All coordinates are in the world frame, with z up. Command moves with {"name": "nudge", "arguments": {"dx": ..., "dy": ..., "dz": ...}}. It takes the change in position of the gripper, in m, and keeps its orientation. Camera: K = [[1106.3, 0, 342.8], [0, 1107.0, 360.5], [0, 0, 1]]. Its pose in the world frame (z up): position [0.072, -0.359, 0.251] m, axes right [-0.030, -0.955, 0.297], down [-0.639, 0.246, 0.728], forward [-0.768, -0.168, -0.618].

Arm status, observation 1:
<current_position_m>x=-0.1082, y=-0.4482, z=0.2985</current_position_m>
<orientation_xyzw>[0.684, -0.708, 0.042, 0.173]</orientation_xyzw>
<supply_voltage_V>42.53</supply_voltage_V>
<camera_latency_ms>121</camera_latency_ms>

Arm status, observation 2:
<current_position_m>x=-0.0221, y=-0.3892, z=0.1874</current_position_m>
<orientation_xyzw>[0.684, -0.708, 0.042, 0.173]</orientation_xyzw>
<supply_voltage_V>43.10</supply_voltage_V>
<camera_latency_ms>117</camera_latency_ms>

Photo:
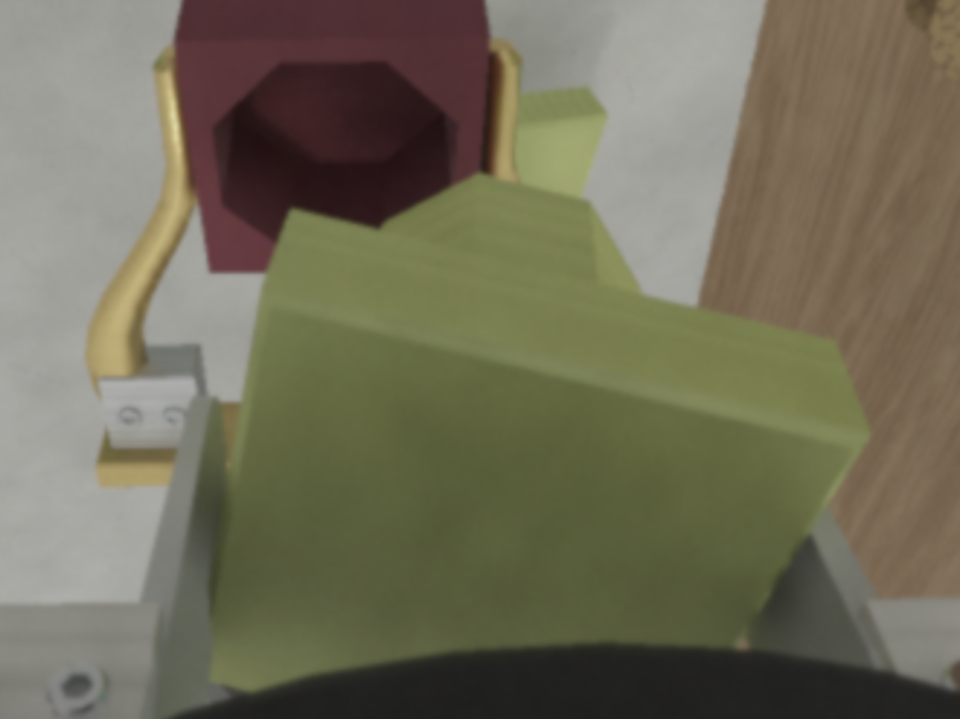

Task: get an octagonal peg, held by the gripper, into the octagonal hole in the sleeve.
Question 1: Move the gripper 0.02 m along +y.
{"name": "nudge", "arguments": {"dx": 0.0000, "dy": 0.0200, "dz": 0.0000}}
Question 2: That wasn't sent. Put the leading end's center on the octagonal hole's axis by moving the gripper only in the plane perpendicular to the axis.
{"name": "nudge", "arguments": {"dx": 0.0015, "dy": 0.0189, "dz": -0.0061}}
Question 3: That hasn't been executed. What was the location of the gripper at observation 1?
x=-0.1082, y=-0.4482, z=0.2985
